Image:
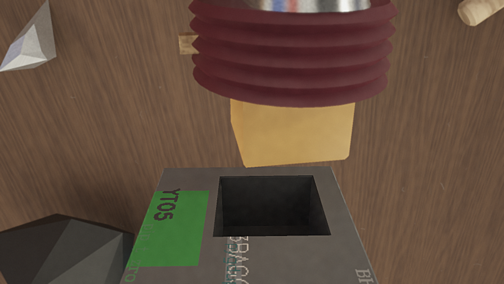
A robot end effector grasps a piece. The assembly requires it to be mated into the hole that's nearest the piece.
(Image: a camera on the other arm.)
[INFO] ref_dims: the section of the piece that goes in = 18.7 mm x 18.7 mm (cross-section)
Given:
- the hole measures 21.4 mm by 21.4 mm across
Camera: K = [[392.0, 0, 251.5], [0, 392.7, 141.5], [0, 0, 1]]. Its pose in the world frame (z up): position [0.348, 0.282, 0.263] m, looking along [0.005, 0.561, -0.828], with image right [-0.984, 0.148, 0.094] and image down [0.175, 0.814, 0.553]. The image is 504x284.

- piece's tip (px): (284, 141)
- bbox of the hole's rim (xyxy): [214, 175, 329, 235]
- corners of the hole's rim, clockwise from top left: (221, 176), (311, 175), (329, 234), (214, 235)
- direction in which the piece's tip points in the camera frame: [0.00, 0.90, 0.44]
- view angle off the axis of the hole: 55.8 deg
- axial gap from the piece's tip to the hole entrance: 14 mm
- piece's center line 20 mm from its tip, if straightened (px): (287, 37)
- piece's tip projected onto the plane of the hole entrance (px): (282, 202)
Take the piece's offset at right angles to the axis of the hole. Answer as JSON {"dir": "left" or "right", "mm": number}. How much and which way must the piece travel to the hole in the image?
{"dir": "left", "mm": 3}
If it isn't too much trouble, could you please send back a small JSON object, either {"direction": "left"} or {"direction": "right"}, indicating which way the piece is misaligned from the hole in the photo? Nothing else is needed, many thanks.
{"direction": "right"}
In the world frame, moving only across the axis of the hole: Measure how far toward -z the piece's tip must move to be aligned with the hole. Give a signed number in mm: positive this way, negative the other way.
0
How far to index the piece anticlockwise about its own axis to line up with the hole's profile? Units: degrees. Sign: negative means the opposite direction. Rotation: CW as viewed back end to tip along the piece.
-8.5
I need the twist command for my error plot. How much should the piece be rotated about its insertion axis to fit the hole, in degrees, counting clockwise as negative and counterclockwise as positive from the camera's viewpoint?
-8.5°
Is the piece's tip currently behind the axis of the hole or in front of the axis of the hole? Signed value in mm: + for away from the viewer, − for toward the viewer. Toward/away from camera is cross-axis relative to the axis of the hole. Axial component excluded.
0
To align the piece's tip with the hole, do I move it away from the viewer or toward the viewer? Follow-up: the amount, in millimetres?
0 mm
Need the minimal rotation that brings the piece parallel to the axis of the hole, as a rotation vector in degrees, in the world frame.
[1, 0, 0]
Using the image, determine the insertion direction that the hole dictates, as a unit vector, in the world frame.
[0.16, 0.98, 0.14]
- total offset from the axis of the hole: 3 mm
